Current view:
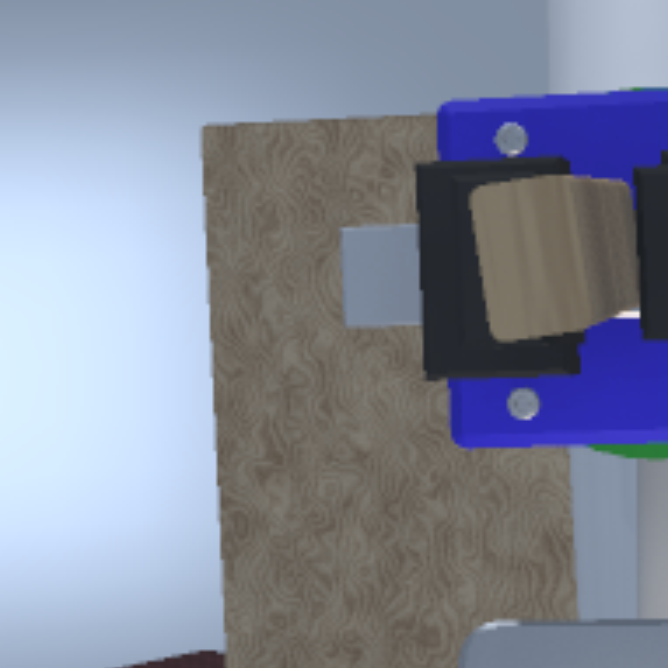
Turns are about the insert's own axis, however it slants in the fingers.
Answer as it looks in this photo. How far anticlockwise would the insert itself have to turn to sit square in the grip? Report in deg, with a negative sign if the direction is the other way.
-6
